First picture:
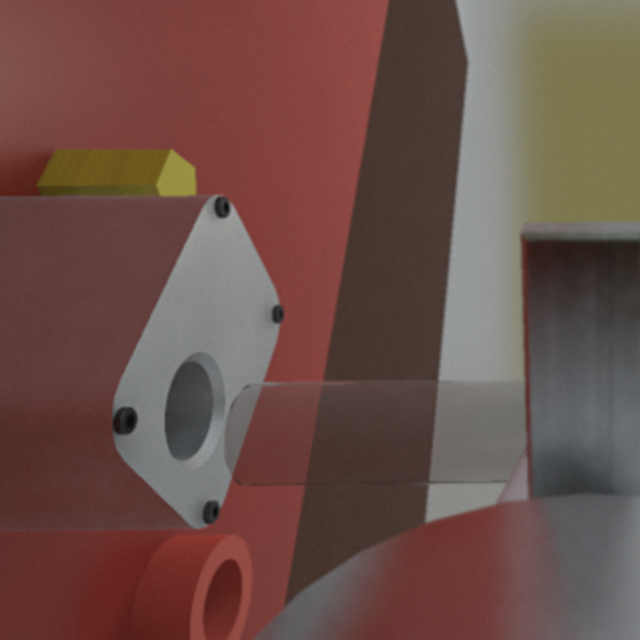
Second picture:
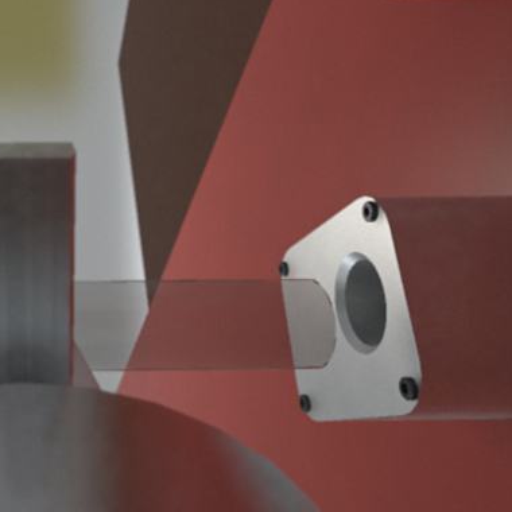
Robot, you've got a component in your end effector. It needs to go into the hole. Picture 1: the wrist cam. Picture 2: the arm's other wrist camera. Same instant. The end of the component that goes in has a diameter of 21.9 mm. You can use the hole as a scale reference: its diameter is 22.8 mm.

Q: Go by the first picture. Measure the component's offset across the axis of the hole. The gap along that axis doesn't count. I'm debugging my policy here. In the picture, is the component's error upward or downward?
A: Downward
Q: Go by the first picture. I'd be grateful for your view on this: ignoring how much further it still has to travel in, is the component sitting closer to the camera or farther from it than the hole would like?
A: closer
